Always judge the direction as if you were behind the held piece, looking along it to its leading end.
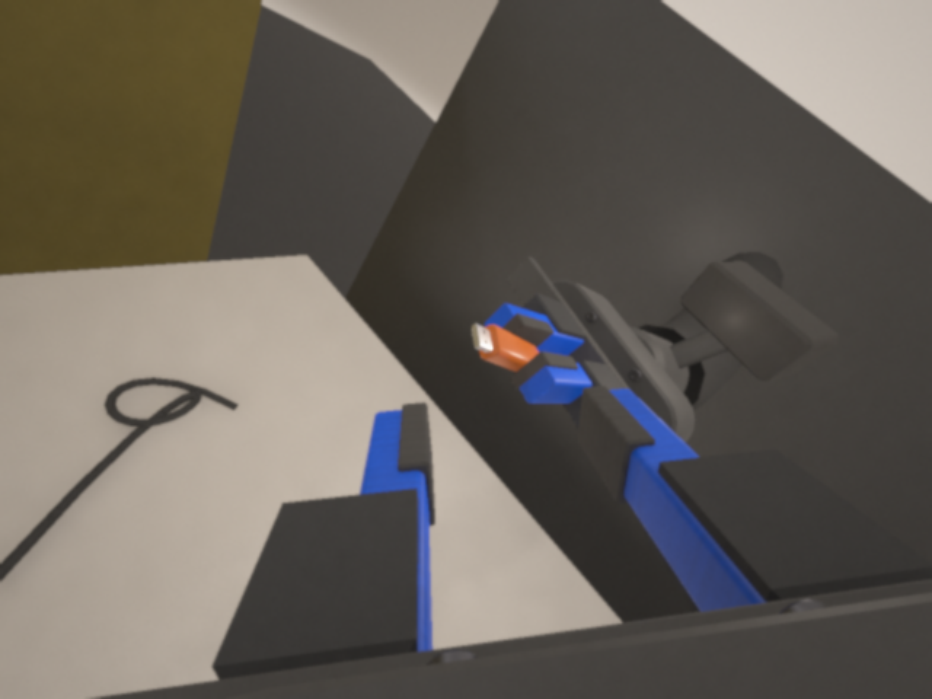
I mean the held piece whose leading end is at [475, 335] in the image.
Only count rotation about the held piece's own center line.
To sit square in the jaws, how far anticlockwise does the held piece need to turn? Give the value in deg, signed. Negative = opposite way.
-18
